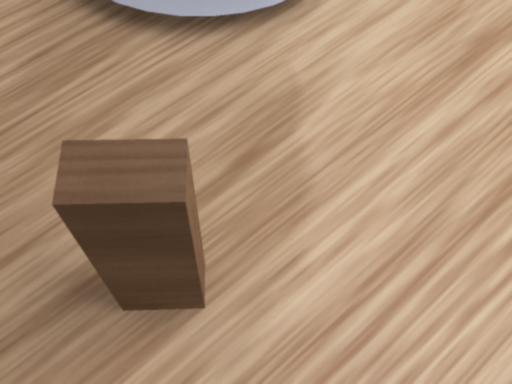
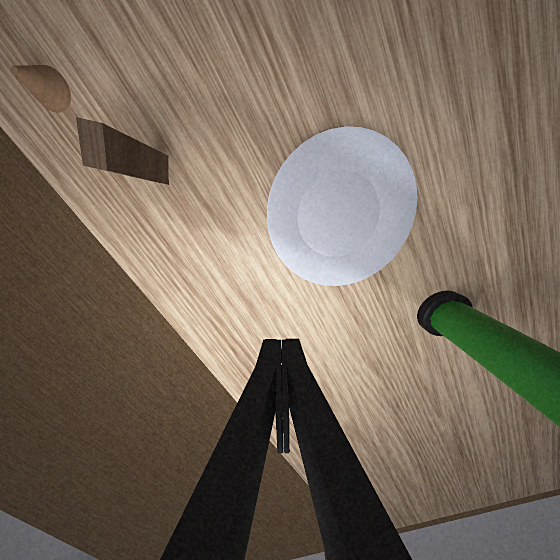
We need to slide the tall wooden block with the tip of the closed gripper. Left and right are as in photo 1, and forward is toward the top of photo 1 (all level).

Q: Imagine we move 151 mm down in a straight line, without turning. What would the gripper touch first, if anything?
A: Nothing
